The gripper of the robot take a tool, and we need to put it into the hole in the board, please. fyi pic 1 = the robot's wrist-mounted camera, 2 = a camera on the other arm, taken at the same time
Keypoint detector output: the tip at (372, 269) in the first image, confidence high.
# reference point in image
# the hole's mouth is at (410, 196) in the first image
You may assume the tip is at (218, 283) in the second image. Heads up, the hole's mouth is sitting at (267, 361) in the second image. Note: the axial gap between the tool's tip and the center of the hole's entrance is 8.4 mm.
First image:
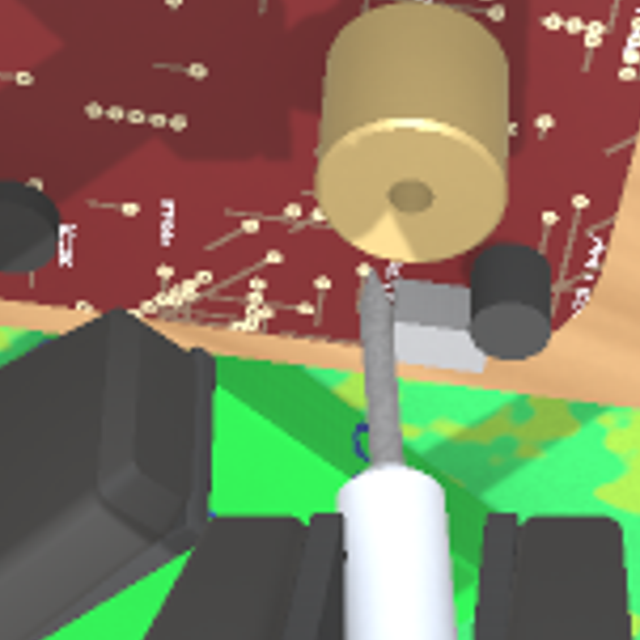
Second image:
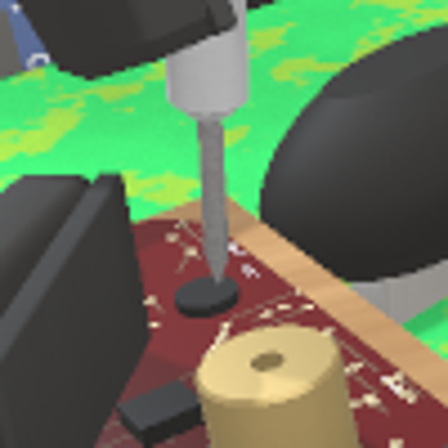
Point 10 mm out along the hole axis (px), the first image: (404, 305)
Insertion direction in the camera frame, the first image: [-0.02, -0.77, 0.64]
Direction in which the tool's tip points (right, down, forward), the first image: [-0.11, -0.84, 0.53]
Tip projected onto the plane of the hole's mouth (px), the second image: (238, 366)
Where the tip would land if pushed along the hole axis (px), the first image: (378, 178)

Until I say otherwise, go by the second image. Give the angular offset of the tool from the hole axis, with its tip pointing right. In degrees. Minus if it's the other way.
-8

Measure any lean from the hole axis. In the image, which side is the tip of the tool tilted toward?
Left

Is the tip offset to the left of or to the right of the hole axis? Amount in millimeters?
Left, 2.5 mm

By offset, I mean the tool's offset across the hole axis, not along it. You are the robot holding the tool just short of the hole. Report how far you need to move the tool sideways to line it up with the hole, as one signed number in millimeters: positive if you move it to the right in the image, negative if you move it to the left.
+2.5 mm
